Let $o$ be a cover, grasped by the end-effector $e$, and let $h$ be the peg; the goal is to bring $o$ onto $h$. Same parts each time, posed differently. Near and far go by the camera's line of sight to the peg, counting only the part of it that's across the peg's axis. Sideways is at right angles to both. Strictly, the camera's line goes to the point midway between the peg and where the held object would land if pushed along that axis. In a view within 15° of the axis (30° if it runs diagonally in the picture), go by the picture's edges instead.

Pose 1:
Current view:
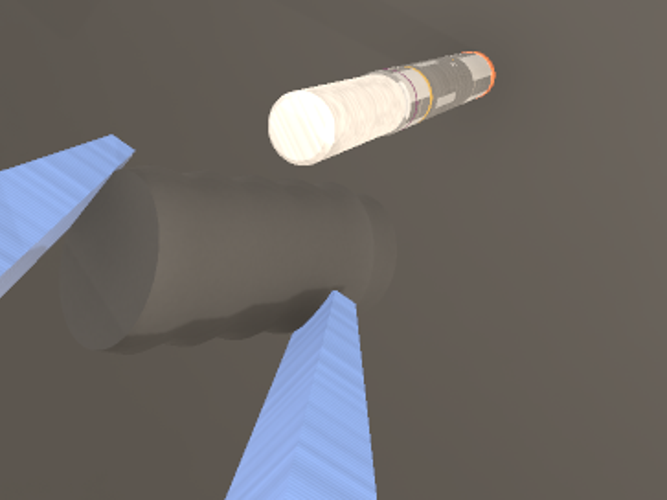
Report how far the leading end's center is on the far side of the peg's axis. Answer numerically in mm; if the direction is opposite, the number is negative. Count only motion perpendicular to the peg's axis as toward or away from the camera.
-7.7
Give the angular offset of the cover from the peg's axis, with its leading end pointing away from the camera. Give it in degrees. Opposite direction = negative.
-8.5
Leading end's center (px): (352, 252)
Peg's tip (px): (297, 129)
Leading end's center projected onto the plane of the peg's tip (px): (379, 233)

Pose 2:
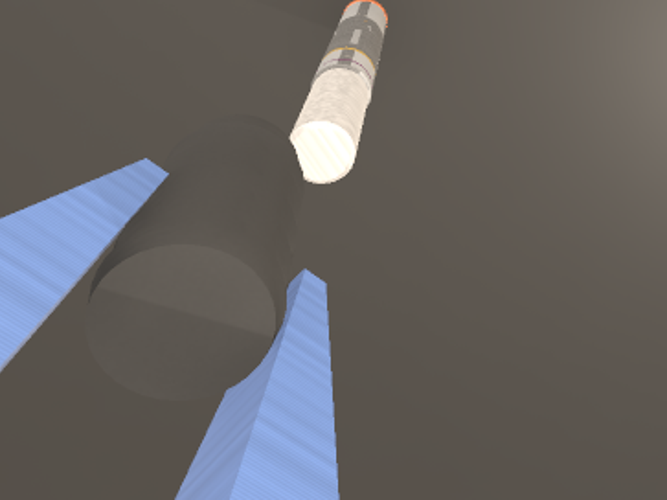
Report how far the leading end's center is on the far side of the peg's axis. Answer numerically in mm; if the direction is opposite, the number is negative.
-4.6
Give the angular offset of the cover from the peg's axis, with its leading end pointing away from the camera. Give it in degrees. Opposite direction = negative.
3.9
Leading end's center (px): (240, 167)
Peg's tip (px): (319, 155)
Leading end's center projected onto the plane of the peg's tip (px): (268, 116)

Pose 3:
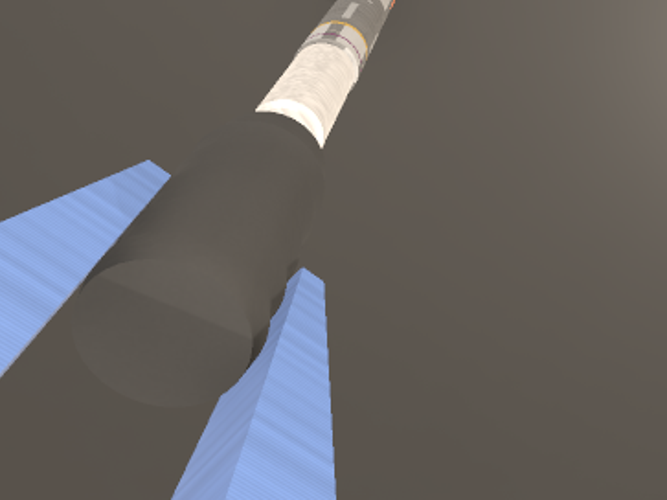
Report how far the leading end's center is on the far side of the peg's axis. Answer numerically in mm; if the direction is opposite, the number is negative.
0.0
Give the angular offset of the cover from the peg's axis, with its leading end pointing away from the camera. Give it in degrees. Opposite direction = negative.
0.0
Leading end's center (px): (268, 163)
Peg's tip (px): (283, 137)
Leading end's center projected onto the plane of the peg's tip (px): (283, 137)

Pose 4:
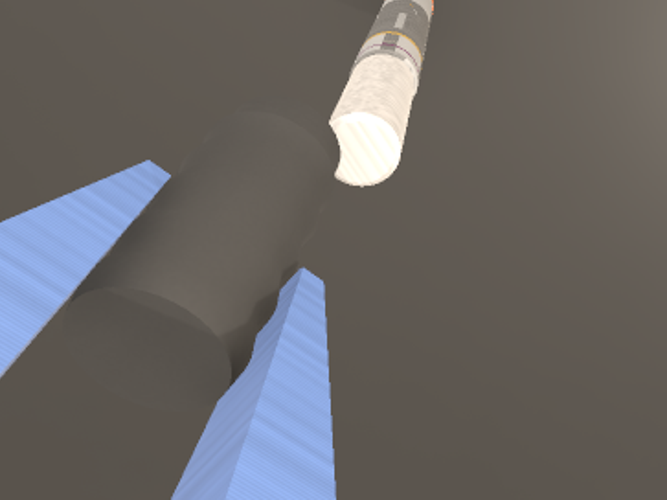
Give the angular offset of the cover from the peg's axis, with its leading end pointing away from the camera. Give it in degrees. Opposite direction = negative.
-12.8
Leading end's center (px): (284, 144)
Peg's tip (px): (359, 152)
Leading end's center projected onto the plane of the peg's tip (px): (289, 136)

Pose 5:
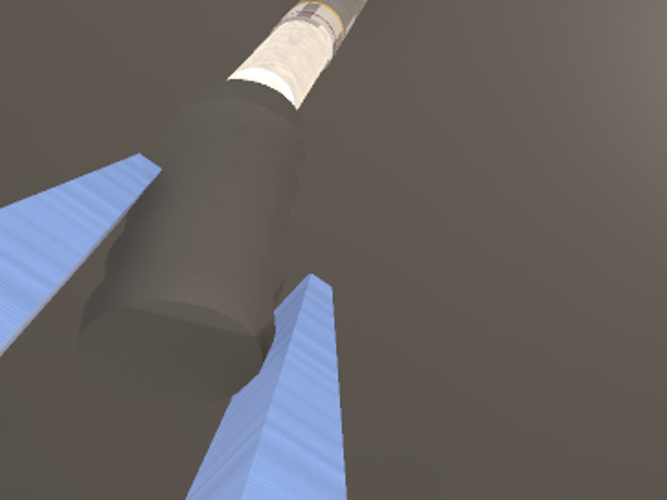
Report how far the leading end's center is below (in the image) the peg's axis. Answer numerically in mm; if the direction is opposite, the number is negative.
-3.7
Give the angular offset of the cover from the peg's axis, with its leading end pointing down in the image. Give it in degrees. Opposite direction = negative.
-15.7
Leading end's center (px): (243, 125)
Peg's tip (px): (255, 105)
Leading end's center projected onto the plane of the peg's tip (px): (270, 90)

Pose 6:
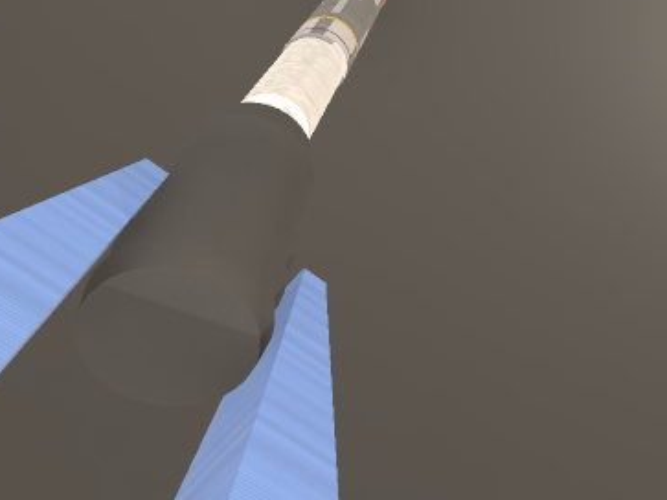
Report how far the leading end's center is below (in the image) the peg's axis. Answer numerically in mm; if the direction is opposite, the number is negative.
0.0
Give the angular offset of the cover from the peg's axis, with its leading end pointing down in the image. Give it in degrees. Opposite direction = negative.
-3.4
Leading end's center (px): (254, 153)
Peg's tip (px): (268, 132)
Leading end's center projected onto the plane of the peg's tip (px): (268, 132)

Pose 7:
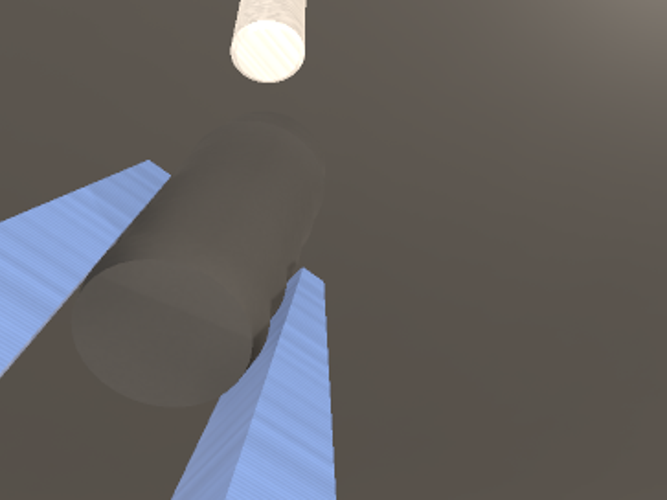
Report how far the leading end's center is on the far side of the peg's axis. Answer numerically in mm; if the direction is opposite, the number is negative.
7.6
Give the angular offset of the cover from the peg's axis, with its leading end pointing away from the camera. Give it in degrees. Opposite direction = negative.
8.3
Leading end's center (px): (268, 163)
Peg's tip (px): (267, 55)
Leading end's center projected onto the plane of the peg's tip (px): (275, 82)

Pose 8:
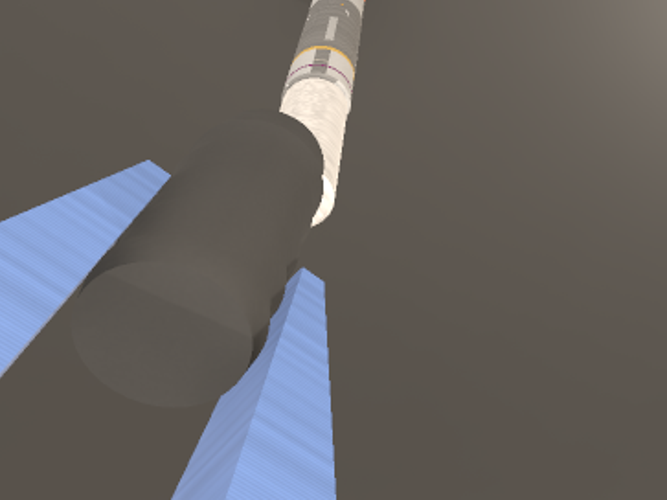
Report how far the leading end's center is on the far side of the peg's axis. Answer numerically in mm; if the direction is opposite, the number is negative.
-10.1
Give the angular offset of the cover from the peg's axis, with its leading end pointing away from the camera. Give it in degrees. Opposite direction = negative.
3.4
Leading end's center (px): (267, 160)
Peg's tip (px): (293, 201)
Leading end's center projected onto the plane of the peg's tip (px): (268, 156)
